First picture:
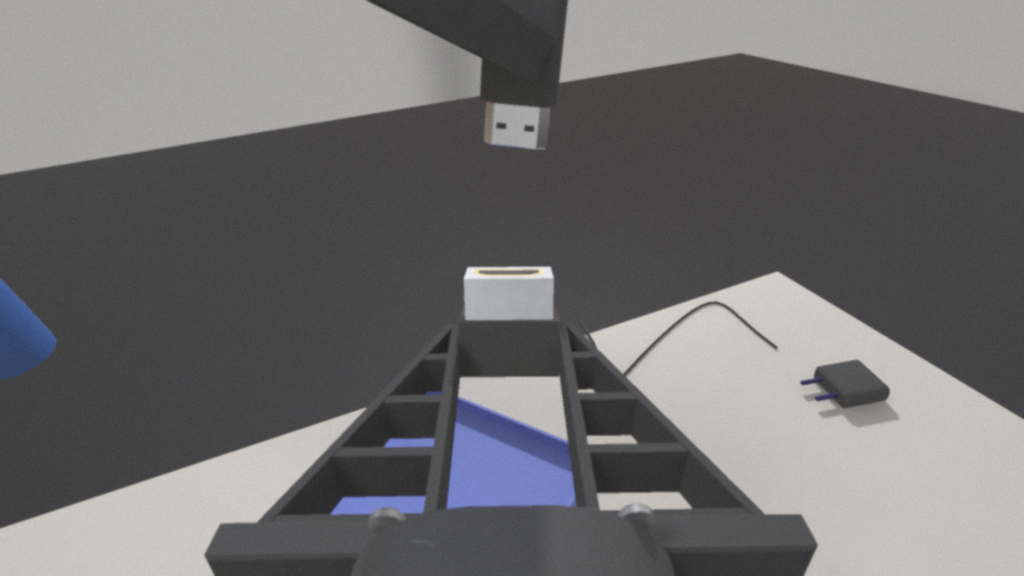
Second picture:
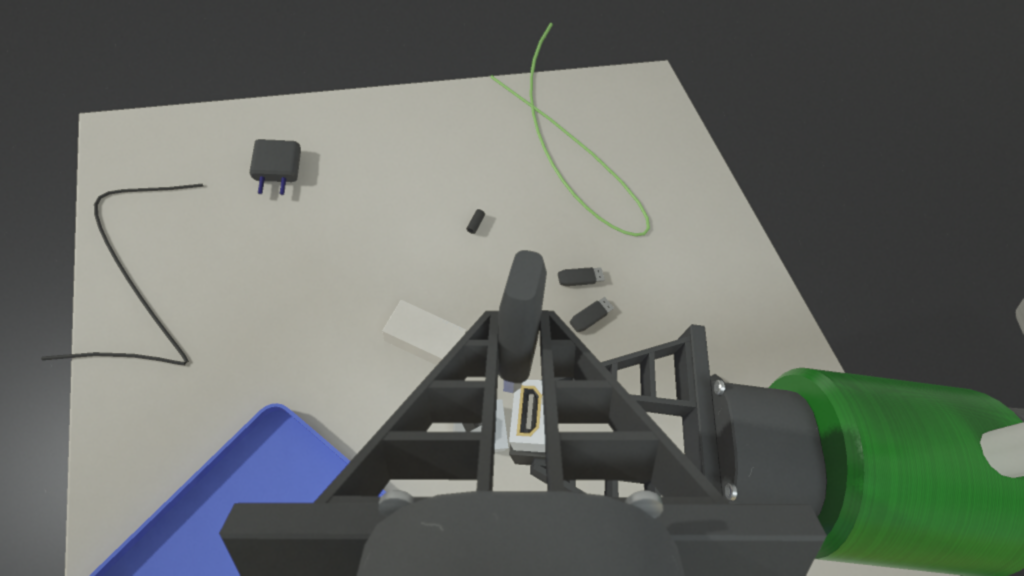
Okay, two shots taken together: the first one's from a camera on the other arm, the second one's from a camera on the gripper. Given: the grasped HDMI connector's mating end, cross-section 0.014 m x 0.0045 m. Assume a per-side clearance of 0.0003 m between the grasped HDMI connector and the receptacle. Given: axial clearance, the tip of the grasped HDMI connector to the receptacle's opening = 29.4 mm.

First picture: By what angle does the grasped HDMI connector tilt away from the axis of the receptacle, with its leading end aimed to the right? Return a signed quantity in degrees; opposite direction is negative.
-5

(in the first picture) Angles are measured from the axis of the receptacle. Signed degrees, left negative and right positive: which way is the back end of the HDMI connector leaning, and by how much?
+5°

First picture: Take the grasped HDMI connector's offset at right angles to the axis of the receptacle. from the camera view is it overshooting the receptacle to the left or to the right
to the right

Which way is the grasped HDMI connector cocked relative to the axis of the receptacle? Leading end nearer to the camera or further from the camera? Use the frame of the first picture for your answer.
Further

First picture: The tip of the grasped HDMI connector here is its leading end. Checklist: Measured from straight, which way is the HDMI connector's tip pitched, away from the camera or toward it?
The tip is pitched 10° away from the camera.

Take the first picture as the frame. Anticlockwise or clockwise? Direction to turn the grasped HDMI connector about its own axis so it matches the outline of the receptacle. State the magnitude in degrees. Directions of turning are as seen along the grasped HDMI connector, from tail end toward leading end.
7° anticlockwise

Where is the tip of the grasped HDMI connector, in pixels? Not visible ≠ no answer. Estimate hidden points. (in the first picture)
(515, 145)

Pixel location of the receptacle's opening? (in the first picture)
(508, 272)

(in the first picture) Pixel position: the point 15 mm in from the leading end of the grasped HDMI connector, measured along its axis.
(520, 73)

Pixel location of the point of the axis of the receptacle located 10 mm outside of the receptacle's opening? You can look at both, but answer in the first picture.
(508, 231)

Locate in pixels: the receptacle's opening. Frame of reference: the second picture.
(529, 410)

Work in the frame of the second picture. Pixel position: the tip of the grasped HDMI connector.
(517, 370)

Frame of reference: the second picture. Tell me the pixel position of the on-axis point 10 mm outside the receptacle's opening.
(525, 399)

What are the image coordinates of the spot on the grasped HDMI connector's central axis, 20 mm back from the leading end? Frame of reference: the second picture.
(520, 333)

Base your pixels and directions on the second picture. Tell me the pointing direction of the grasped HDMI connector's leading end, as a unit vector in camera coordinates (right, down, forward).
[-0.03, 0.58, 0.82]

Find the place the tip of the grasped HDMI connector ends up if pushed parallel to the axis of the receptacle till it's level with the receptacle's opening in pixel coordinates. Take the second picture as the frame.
(530, 405)

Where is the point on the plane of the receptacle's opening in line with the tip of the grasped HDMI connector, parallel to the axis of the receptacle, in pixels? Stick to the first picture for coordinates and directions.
(515, 272)

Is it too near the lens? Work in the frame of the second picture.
No

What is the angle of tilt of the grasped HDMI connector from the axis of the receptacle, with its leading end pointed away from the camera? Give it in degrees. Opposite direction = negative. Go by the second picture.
-1

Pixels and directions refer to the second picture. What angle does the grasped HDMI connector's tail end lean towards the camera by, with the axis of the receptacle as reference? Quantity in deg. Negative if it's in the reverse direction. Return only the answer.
-1
